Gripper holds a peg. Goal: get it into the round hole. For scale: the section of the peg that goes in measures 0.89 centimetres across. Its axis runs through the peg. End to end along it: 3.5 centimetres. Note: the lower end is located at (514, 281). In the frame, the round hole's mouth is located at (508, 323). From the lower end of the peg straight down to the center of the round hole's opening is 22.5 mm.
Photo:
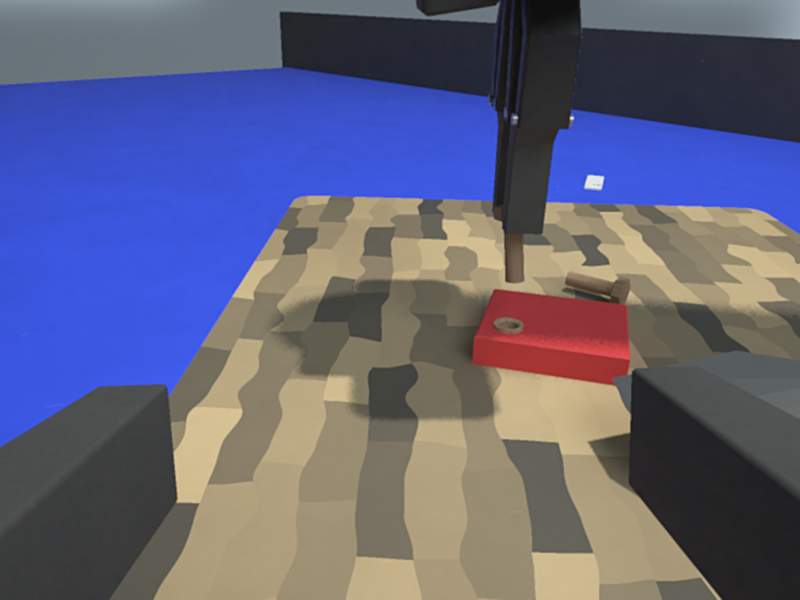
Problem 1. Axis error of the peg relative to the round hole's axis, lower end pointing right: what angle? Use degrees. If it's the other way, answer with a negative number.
7
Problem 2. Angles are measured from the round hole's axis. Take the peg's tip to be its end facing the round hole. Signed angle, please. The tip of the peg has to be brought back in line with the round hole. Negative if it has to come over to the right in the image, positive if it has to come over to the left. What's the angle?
7°
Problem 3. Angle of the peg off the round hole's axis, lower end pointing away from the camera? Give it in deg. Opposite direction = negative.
-8
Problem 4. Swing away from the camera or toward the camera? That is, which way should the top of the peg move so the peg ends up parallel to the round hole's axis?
Toward
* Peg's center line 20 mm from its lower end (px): (513, 239)
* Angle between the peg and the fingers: 11°
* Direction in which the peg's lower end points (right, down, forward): [0.07, 0.96, 0.26]
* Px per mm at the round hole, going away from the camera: 0.9
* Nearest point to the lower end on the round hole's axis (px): (512, 280)
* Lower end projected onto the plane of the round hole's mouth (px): (510, 324)
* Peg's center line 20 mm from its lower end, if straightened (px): (518, 240)
